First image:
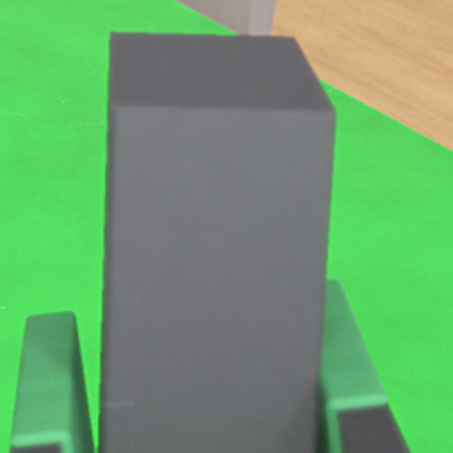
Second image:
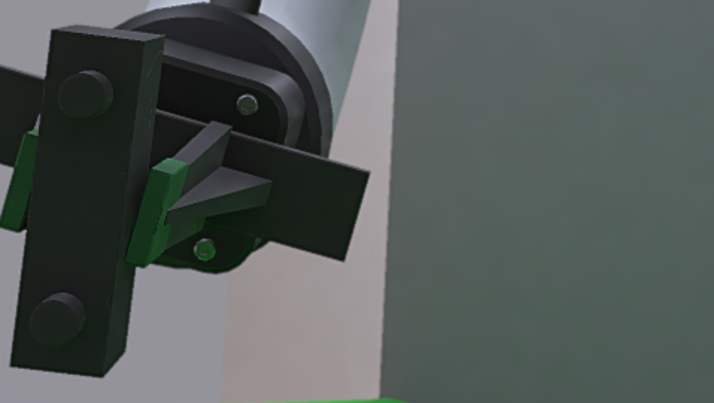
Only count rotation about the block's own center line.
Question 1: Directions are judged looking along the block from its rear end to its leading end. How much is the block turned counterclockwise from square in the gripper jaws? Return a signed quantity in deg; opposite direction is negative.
-9
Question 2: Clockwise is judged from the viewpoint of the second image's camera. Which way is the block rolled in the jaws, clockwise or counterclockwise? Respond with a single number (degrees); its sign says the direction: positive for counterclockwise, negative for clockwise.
9
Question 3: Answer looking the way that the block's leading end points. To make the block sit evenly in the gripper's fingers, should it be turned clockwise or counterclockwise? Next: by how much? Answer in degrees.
9° counterclockwise
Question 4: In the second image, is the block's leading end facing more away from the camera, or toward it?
toward
